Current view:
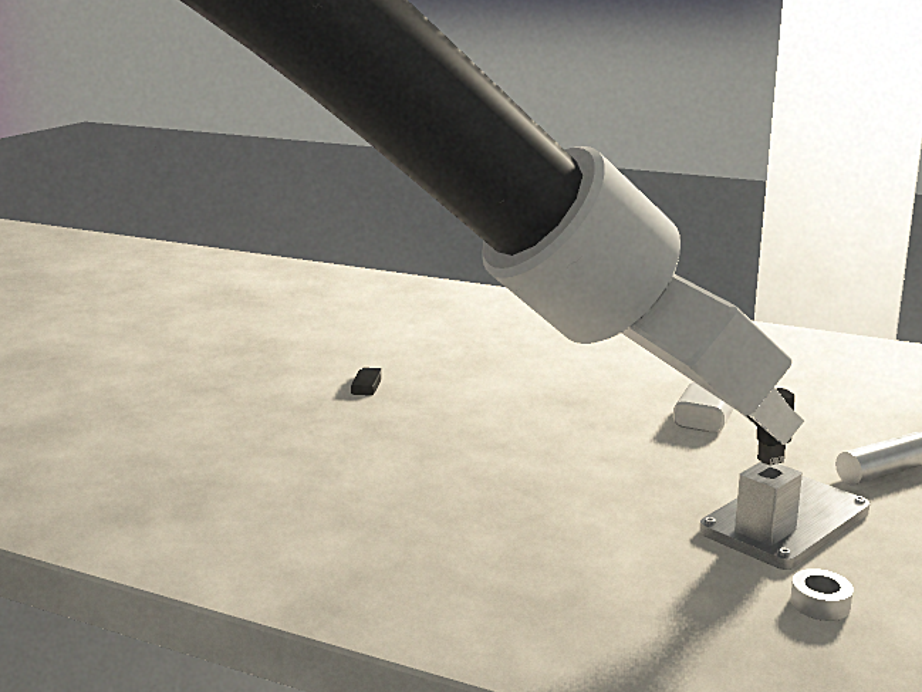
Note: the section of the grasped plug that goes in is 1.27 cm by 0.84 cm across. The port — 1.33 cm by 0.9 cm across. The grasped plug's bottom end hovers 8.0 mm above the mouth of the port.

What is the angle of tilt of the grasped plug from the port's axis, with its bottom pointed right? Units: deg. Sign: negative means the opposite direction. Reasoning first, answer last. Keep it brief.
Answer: Bottom at (772, 460)
10 mm back along its center line: (773, 443)
If it were straight, that would be at (773, 443)
The difference has a component of 0.4 px left
At about 2.0 px/mm, that's 0.4 / 2.0 = 0.2 mm
Its rear end leans asin(0.2 / 10) = 1° that way, so its bottom points right
=> 1
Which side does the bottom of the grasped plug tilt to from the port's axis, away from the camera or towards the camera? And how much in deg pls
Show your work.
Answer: If it were straight, the grasped plug would be seen about 65° from end-on
It's seen about 63° from end-on
Its rear end leans 65 - 63 = 2° towards the camera, so its bottom points away from the camera
=> away, 2°
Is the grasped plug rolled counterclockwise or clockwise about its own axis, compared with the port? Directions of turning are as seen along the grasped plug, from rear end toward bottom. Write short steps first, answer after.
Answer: Across its bottom, its midline runs from (761, 462) to (782, 458)
Matched to the port, that would run from (765, 464) to (778, 456)
So it's rolled about 25° clockwise
=> clockwise
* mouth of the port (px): (771, 473)
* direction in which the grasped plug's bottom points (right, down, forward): [0.03, 0.95, 0.32]
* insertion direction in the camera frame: [-0.01, 0.96, 0.29]
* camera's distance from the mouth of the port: 62.5 cm
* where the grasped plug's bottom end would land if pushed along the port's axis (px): (770, 474)
